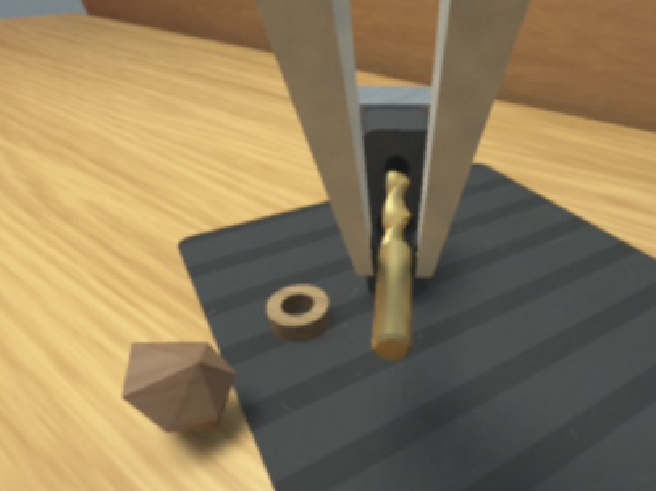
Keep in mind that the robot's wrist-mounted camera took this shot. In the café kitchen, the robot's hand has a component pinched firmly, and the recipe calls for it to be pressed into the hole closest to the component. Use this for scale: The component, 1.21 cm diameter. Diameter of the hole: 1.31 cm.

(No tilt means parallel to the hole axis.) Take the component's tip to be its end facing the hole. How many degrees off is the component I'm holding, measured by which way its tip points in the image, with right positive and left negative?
4.0°
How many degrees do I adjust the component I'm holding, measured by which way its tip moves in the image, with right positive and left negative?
-4.0°
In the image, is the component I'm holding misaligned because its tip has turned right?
Yes
